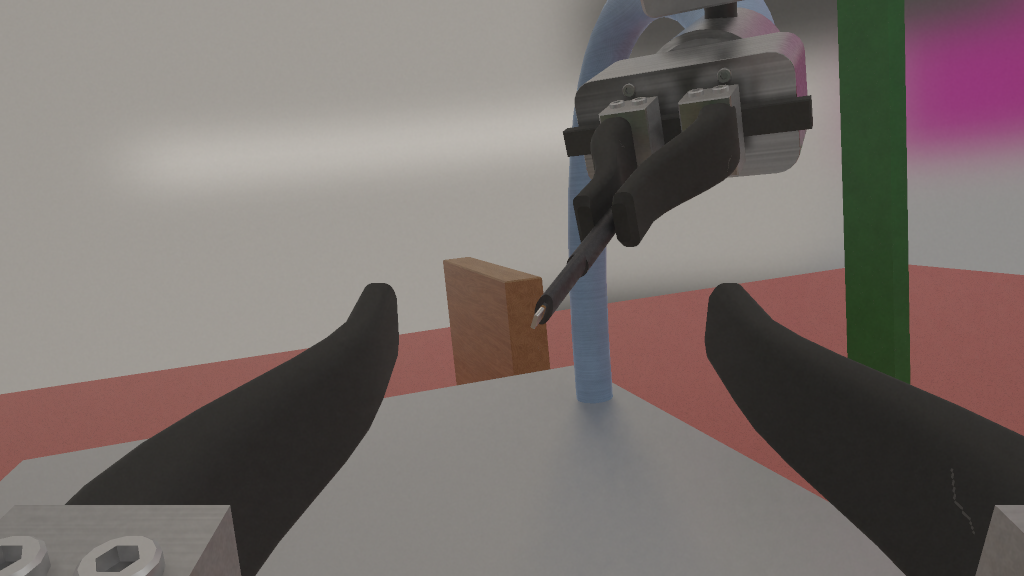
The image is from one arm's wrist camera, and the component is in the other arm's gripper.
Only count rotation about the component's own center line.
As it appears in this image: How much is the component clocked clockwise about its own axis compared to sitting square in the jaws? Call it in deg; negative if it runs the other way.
28
